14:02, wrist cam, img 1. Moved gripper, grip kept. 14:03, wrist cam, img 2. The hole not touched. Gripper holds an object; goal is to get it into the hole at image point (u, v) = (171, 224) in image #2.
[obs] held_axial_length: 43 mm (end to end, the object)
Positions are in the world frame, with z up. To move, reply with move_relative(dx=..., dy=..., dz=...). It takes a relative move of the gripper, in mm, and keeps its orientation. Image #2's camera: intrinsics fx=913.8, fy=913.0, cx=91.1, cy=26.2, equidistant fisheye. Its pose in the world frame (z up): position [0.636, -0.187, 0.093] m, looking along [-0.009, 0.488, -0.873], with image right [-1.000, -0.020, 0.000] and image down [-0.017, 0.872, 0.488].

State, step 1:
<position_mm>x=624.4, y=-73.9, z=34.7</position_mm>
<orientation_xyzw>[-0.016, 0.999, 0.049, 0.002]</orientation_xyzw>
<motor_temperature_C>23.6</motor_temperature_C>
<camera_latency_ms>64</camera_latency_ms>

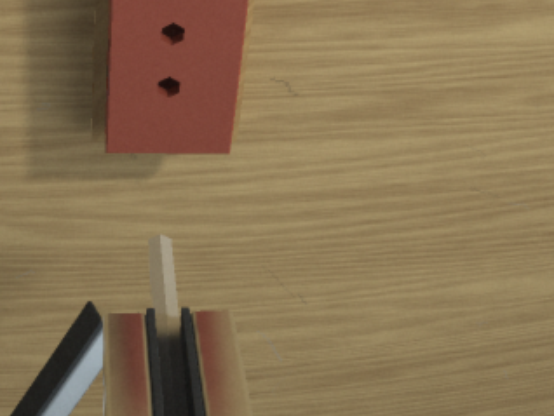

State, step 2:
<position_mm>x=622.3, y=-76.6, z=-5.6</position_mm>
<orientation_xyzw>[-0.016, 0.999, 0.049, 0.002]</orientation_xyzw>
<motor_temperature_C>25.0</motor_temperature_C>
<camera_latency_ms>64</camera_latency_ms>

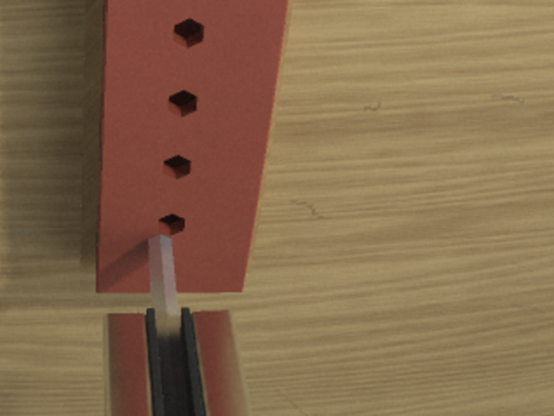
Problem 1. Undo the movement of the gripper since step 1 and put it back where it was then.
move_relative(dx=2.1, dy=2.7, dz=40.3)

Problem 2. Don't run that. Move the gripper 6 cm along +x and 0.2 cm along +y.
move_relative(dx=60.0, dy=2.0, dz=0.0)

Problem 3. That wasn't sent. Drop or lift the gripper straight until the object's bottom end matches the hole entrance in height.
move_relative(dx=0.0, dy=0.0, dz=-0.1)
